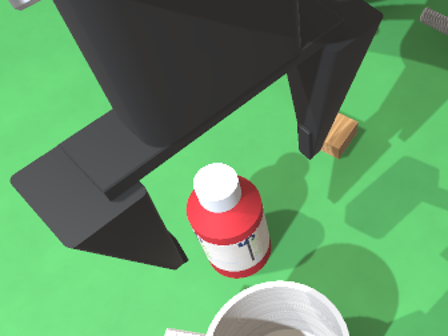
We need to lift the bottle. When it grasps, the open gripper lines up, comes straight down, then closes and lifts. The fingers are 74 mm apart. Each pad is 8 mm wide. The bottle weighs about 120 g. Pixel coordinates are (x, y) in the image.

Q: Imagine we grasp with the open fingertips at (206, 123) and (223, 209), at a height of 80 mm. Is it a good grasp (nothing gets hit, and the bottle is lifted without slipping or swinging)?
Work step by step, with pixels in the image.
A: Way in: a finger hits the bottle at (222, 193).
Answer: No
